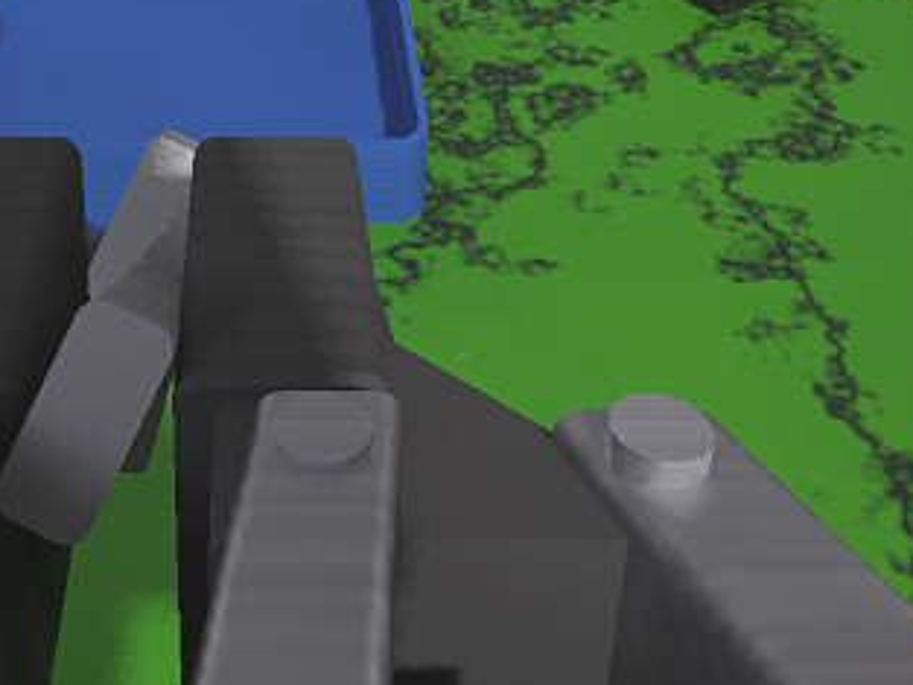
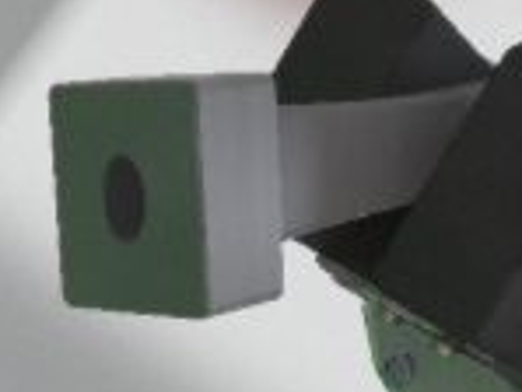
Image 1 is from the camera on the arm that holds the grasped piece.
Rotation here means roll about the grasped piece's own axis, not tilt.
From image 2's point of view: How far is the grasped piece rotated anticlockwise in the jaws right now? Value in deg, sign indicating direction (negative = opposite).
26

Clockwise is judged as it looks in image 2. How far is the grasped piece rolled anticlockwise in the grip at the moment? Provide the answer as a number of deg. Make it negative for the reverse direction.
26
